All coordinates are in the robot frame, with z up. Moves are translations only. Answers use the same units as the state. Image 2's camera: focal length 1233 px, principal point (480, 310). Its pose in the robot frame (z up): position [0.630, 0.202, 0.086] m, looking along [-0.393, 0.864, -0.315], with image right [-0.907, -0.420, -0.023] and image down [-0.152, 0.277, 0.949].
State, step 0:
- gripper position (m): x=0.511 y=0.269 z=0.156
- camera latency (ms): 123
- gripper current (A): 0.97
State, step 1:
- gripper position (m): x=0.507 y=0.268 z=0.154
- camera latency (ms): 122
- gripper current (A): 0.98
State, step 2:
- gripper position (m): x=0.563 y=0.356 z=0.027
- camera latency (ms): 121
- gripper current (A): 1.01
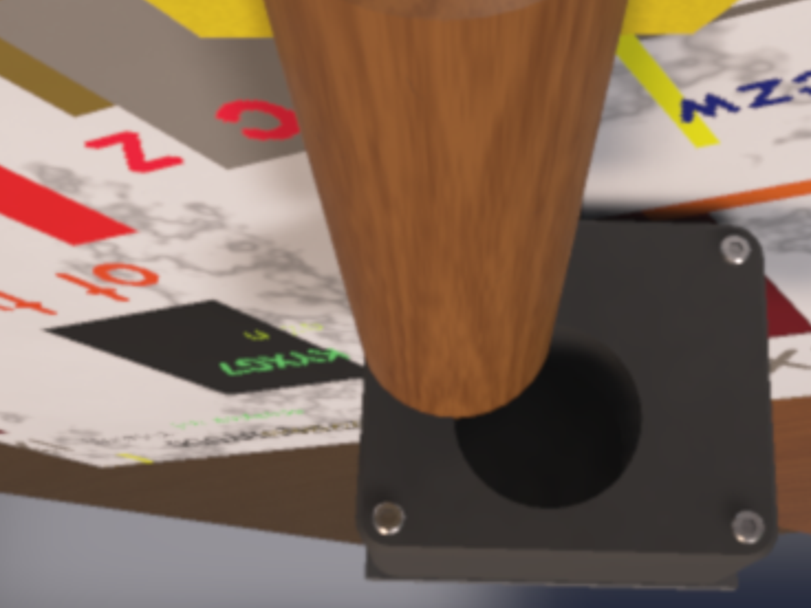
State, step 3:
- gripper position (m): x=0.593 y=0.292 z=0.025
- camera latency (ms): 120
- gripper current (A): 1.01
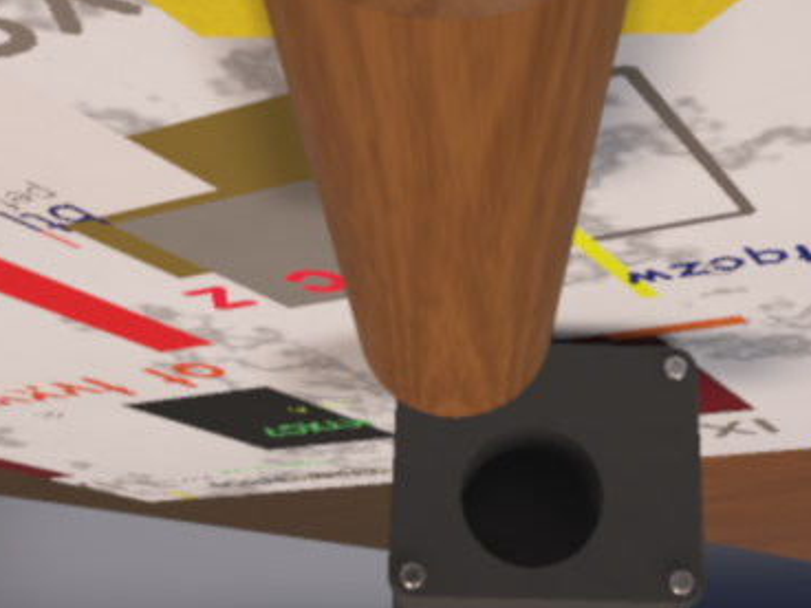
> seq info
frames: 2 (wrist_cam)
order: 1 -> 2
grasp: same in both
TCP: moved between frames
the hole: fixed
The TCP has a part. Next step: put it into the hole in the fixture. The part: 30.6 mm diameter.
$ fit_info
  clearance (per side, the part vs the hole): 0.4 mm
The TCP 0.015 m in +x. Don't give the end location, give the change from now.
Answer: x=0.015 y=0.000 z=0.000

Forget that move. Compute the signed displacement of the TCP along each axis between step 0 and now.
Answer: x=0.082 y=0.023 z=-0.131

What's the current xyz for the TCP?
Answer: x=0.593 y=0.292 z=0.025
